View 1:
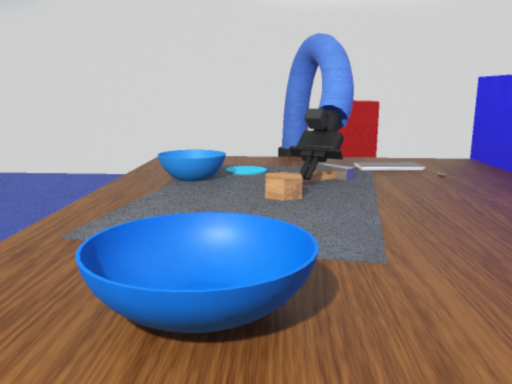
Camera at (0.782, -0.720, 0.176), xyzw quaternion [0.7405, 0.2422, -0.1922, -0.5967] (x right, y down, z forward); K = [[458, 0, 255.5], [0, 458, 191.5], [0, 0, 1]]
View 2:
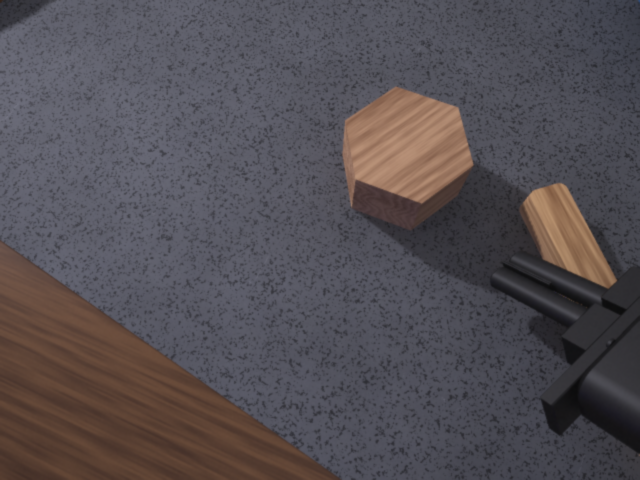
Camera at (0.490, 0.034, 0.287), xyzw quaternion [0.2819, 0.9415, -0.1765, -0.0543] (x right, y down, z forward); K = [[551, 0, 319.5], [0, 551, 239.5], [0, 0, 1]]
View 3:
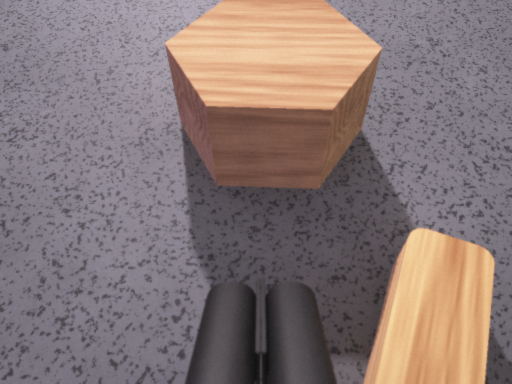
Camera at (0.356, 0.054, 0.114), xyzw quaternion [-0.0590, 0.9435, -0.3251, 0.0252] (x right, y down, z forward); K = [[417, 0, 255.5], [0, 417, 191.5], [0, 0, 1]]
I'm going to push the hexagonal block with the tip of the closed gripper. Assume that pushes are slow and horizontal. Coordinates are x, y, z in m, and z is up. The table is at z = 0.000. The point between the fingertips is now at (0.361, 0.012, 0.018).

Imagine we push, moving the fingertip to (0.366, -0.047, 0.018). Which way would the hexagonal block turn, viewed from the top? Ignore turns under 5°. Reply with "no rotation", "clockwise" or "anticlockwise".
no rotation

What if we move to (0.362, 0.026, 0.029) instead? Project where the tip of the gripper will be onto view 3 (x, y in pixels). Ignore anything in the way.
(247, 337)
